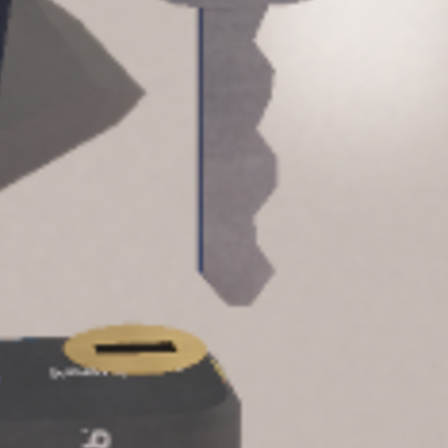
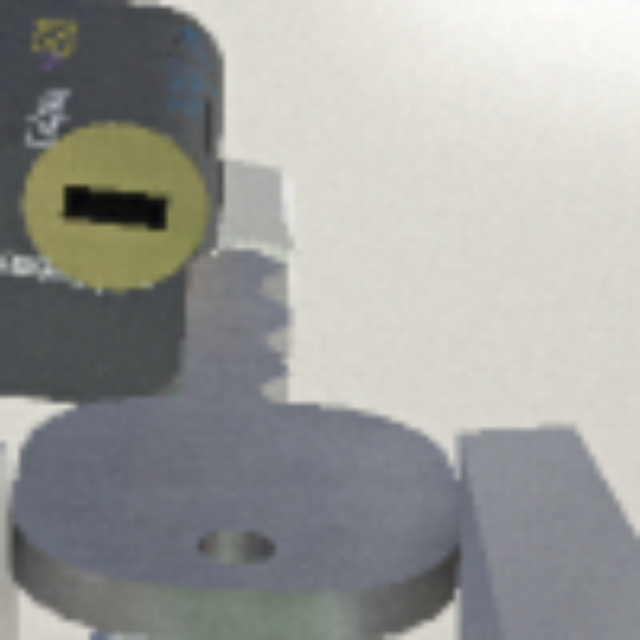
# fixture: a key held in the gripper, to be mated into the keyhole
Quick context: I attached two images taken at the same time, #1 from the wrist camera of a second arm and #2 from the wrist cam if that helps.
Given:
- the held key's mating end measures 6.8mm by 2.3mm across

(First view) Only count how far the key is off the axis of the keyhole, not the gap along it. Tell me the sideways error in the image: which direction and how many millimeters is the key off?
Right, 8.9 mm
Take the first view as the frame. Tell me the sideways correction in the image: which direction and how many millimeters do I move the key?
Left, 8.9 mm
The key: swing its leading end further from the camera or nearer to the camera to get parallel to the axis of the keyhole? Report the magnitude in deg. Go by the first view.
3 deg further
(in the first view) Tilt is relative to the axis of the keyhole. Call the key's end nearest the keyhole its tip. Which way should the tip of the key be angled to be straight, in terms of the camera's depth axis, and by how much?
Away from the camera, 3°
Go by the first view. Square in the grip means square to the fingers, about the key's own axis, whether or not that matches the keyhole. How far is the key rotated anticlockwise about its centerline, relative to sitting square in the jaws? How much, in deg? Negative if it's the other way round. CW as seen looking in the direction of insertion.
-5
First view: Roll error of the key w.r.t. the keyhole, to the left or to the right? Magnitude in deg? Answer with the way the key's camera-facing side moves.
3 deg right
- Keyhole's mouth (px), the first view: (135, 348)
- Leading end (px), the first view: (236, 302)
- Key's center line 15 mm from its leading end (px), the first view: (237, 138)
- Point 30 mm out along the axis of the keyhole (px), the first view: (138, 20)
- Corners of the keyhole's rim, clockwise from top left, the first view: (93, 345), (172, 341), (177, 351), (97, 355)
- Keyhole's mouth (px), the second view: (115, 207)
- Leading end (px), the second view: (239, 263)
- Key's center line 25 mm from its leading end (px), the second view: (237, 412)
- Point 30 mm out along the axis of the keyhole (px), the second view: (89, 400)
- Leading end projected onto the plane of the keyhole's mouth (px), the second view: (240, 238)
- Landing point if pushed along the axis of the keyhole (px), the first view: (235, 348)
